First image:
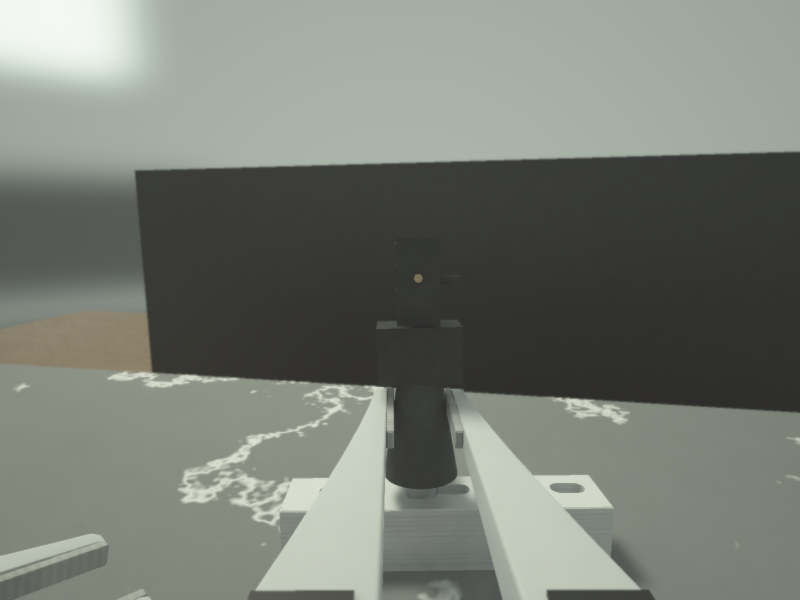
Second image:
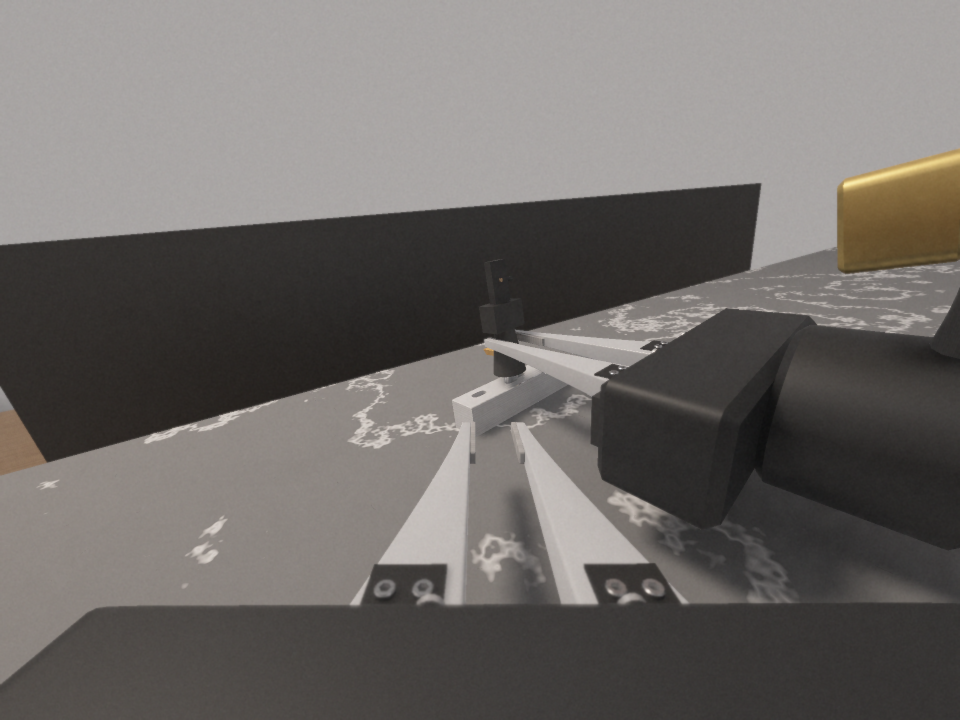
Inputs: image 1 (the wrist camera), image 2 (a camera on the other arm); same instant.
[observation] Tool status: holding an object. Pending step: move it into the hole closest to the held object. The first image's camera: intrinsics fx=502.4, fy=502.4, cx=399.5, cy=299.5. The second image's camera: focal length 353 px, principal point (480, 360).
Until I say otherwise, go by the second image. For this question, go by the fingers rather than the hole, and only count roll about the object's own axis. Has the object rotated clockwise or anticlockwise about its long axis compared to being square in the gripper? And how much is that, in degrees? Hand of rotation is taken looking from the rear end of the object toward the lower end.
0 degrees
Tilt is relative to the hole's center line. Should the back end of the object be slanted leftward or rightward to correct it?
It should be slanted rightward.
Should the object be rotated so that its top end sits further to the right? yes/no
yes
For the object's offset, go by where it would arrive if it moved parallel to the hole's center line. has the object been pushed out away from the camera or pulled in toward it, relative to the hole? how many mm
pulled in toward the camera, 10.8 mm
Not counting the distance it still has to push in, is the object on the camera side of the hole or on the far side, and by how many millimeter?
On the camera side, 10.8 mm.
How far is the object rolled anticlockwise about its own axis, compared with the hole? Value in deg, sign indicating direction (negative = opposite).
0
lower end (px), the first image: (421, 494)
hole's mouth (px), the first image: (452, 489)
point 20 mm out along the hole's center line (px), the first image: (453, 438)
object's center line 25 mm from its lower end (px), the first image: (420, 427)
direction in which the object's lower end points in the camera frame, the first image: [0.02, 0.99, 0.12]
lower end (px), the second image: (511, 380)
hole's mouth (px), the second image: (518, 375)
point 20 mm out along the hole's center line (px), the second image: (515, 352)
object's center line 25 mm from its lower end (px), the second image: (507, 350)
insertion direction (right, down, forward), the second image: [0.12, 0.94, 0.33]
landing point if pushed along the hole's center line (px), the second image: (511, 381)
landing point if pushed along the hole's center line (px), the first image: (421, 494)
